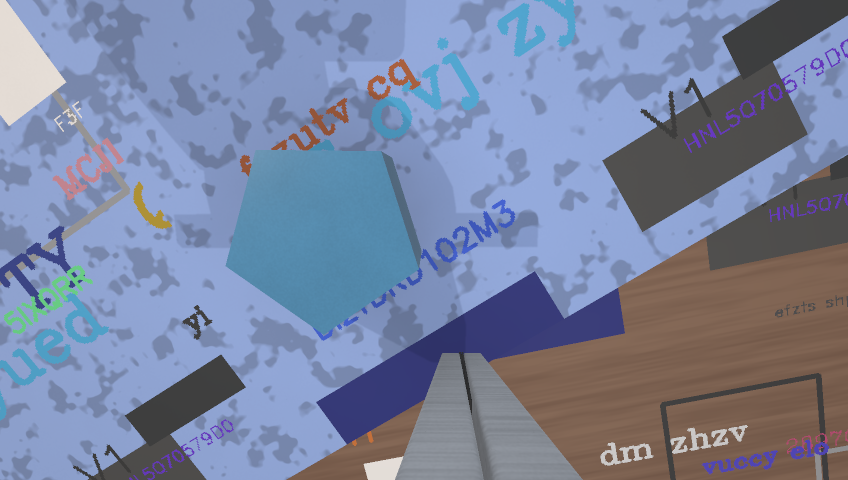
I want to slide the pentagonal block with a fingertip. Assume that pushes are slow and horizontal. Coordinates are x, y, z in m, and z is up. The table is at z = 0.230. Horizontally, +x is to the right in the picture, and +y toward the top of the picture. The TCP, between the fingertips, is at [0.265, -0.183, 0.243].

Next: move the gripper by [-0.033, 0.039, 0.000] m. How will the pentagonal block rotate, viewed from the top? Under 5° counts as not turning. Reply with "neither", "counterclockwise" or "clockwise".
neither

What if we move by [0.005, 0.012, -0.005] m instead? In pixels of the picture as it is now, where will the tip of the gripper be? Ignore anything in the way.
[474, 334]

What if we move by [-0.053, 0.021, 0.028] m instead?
[276, 351]
